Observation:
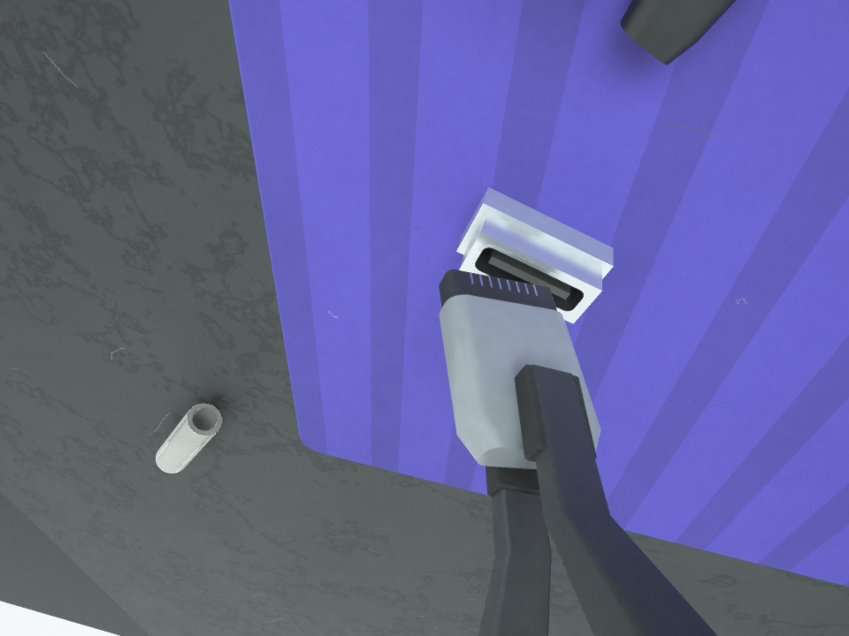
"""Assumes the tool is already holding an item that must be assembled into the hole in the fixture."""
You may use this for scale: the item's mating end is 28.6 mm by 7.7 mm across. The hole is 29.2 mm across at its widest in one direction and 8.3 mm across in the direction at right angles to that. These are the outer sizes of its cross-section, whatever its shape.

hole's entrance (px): (529, 280)
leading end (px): (495, 288)
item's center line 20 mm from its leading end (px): (511, 353)
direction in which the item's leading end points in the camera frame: [-0.10, -0.77, 0.63]
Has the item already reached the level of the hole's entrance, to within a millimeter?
no
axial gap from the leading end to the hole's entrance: 9.1 mm
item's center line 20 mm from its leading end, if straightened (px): (482, 344)
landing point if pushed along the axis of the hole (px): (500, 266)
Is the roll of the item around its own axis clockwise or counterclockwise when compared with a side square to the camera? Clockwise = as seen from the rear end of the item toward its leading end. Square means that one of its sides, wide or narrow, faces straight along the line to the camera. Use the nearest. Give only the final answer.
clockwise
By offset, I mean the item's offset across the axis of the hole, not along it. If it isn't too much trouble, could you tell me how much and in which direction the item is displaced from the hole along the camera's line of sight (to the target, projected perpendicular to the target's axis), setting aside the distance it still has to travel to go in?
2.8 mm toward the camera
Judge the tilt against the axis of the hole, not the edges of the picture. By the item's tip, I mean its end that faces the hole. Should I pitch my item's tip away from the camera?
Yes.
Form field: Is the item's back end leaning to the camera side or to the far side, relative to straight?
The back end leans 8° to the far side.
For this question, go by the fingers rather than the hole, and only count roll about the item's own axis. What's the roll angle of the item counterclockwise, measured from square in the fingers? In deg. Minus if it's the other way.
0
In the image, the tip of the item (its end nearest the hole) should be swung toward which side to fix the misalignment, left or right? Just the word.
right
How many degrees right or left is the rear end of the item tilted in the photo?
20° right.
